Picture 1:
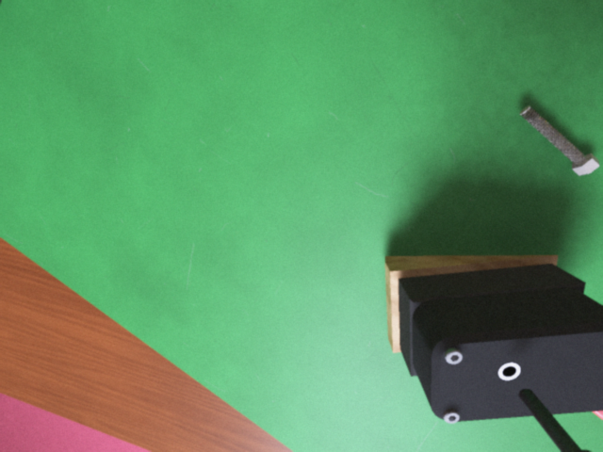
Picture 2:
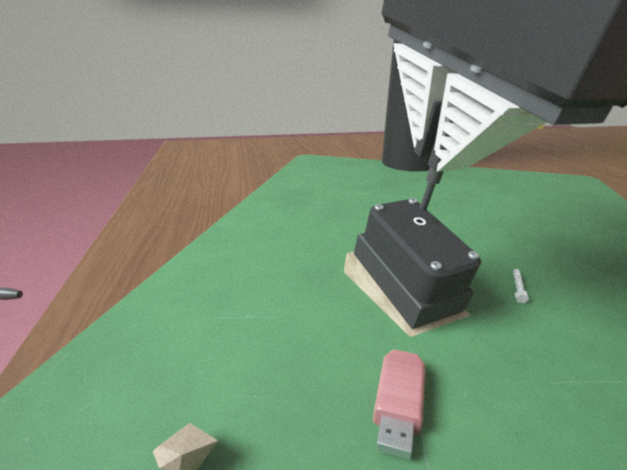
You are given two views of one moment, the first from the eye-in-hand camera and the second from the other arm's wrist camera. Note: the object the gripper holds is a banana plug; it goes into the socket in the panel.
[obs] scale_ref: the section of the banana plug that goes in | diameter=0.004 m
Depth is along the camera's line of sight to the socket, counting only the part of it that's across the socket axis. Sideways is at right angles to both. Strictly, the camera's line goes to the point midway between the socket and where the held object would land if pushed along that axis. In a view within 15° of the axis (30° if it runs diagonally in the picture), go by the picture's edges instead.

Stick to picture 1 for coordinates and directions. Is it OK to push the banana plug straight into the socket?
Yes. It's lined up and straight, so push it straight in.
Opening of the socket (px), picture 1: (509, 371)
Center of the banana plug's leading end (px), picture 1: (524, 392)
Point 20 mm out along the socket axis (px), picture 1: (561, 435)
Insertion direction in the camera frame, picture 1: [0.01, -0.30, 0.95]
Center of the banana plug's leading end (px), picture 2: (422, 209)
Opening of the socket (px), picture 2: (419, 221)
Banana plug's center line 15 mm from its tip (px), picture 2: (431, 185)
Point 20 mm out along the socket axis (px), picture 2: (430, 190)
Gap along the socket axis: 8 mm
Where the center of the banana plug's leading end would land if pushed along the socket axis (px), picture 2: (419, 220)
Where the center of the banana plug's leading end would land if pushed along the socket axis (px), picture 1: (507, 371)
